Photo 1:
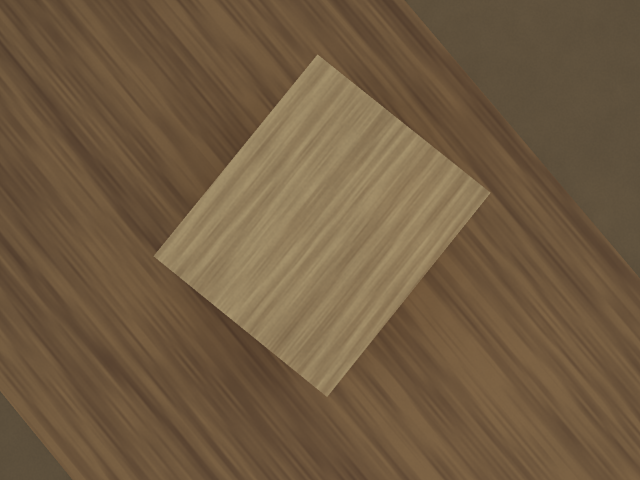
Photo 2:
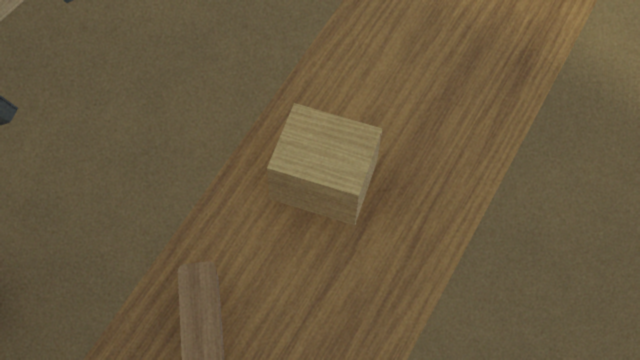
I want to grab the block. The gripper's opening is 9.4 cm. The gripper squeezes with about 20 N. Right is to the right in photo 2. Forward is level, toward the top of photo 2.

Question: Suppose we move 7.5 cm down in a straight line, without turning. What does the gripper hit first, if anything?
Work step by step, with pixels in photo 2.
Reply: Path of the gripper's tip: (44, 53) to (72, 114)
Height above the table: 15.0 cm to 7.5 cm
Nothing is in the way.
Answer: Nothing
